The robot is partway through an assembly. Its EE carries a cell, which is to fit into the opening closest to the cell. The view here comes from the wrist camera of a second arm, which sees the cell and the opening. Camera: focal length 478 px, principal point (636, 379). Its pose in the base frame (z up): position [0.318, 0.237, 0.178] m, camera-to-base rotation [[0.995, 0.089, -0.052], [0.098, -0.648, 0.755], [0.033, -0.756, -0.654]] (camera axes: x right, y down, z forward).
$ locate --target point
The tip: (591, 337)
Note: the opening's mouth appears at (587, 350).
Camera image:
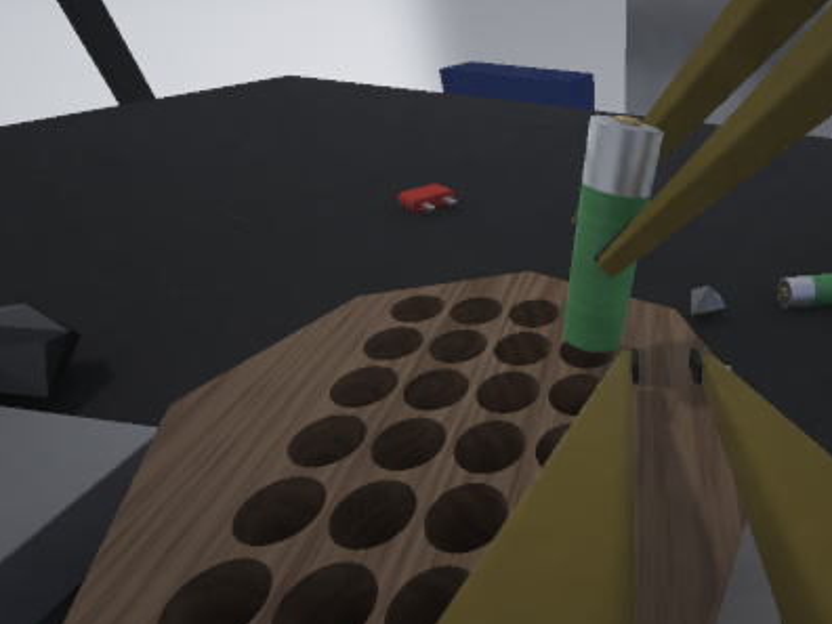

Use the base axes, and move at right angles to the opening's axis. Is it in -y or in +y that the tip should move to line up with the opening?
+y

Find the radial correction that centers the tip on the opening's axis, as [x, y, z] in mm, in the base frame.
[-2.7, 4.5, 0.0]

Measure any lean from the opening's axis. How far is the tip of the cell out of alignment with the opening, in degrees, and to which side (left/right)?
10.1 degrees, left

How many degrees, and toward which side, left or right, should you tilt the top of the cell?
10.1 degrees, left

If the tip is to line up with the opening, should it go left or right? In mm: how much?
2 mm left

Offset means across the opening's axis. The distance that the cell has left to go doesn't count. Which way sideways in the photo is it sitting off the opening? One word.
right

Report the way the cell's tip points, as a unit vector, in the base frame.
[-0.15, -0.14, -0.98]

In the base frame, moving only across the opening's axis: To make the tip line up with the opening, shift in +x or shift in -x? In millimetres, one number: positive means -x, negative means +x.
3

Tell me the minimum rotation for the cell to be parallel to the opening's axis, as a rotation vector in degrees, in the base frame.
[8, -9, 0]

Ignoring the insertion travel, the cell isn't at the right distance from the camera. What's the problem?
It's too close to the camera.

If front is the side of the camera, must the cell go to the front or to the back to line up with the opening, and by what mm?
To the back, 5 mm.

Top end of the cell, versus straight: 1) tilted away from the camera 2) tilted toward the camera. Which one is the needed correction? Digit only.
2

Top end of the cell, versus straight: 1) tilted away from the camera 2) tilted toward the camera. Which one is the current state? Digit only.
1

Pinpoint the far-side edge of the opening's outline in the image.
(586, 334)

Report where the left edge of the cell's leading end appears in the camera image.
(562, 334)

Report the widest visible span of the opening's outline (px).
56

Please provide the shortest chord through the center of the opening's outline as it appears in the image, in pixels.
34

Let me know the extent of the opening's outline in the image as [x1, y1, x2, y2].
[558, 334, 615, 368]

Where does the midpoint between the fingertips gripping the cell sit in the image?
(589, 248)

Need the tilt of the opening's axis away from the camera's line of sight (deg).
52.6

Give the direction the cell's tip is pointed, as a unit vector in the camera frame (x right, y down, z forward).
[-0.20, 0.82, 0.54]

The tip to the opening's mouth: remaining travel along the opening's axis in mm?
10 mm

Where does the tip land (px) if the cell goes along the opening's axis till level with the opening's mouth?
(592, 358)

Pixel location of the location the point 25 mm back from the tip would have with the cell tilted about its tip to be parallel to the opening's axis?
(589, 275)
